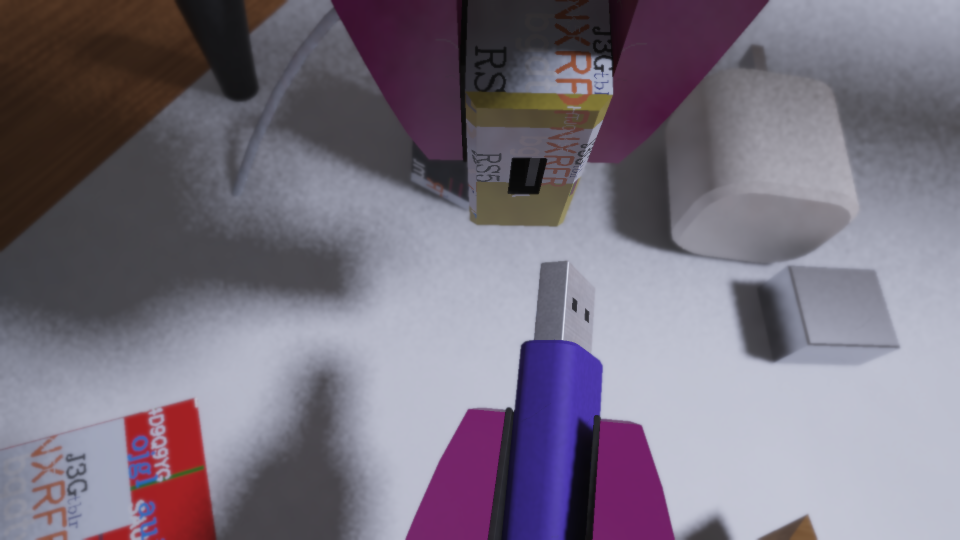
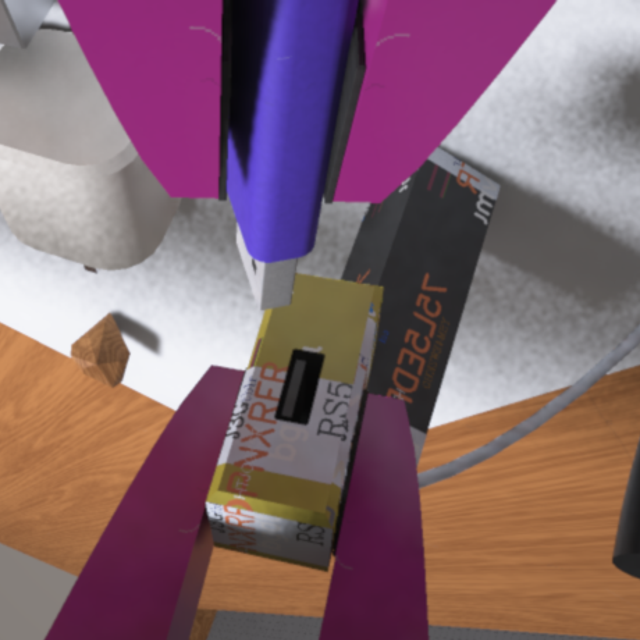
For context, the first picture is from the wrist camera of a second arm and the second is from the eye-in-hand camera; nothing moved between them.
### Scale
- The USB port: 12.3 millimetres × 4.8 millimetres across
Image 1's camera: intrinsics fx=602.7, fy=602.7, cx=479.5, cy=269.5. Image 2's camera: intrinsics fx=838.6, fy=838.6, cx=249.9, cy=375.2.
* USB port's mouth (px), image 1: (526, 177)
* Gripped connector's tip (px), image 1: (569, 275)
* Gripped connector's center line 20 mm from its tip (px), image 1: (559, 407)
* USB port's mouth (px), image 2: (300, 385)
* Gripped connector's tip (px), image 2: (263, 272)
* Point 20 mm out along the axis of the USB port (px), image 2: (302, 293)
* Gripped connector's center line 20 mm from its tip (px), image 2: (273, 168)
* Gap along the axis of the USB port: 11.9 mm
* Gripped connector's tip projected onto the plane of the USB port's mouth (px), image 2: (265, 326)
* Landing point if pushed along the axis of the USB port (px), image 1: (567, 202)

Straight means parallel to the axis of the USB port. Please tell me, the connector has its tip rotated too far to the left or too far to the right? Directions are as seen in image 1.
Too far to the right.

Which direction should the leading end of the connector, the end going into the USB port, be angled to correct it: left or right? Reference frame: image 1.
left

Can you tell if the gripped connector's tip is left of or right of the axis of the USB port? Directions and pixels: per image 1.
Right

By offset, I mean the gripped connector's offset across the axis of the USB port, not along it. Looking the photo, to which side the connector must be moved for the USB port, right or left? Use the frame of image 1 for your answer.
Left

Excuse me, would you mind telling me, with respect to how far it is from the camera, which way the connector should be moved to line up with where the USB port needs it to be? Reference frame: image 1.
Nearer the camera

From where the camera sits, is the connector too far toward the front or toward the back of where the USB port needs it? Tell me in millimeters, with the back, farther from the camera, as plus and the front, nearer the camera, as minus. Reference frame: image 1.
+9.8 mm

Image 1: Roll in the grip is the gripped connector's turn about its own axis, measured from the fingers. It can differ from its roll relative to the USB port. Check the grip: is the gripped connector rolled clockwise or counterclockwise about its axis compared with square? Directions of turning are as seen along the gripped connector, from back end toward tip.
Counterclockwise

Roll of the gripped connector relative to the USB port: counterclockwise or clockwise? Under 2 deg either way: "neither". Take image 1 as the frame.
Counterclockwise

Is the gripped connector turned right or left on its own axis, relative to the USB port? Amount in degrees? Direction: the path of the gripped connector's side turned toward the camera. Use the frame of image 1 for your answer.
Left, 29 deg

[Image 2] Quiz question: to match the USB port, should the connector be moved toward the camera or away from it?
Toward it

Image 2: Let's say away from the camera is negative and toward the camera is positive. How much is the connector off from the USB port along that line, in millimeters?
-10.5 mm
